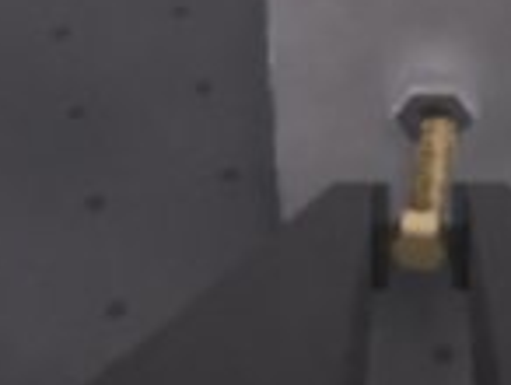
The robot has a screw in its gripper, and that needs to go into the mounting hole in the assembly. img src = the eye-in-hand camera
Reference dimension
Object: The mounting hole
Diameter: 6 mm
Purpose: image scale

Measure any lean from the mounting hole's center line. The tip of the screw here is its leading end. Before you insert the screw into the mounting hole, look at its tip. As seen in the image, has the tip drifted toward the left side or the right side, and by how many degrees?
The right side, 8 degrees
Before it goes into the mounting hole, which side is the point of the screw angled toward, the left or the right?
It's angled toward the right.
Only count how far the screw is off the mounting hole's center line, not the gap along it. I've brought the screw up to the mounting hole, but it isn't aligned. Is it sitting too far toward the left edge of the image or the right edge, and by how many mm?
The right edge, 0.8 mm
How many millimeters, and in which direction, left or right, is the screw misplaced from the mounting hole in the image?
0.8 mm, right
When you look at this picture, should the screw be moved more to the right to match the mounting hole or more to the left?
left
